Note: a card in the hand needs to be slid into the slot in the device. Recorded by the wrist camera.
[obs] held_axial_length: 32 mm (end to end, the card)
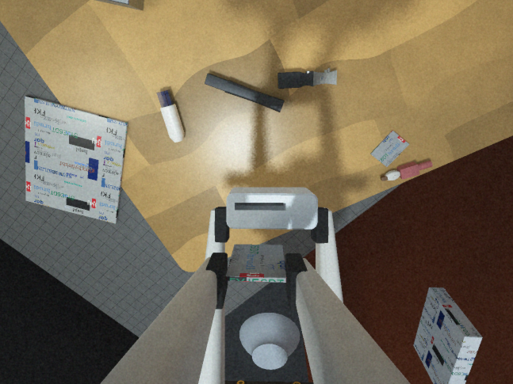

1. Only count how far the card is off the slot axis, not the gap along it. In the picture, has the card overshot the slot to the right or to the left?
It has overshot to the left.

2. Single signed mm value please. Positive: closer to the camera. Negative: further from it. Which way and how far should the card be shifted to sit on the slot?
19.7

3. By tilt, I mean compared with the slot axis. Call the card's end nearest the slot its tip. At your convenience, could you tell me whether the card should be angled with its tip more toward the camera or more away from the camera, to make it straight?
Away

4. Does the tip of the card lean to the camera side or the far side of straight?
It leans to the camera side, by 4°.

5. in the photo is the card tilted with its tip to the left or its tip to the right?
right

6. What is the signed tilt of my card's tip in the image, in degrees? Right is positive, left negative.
2°
